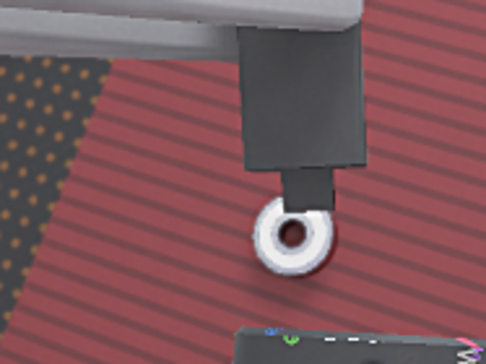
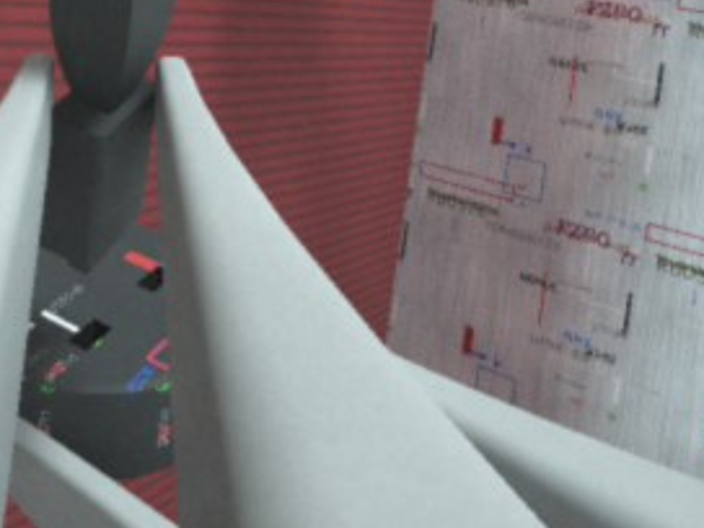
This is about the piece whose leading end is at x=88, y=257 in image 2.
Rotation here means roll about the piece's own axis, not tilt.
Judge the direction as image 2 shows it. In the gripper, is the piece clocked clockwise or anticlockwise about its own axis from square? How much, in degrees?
Clockwise, 30°

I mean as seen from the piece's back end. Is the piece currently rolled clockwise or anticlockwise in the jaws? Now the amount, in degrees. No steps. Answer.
Clockwise, 30°
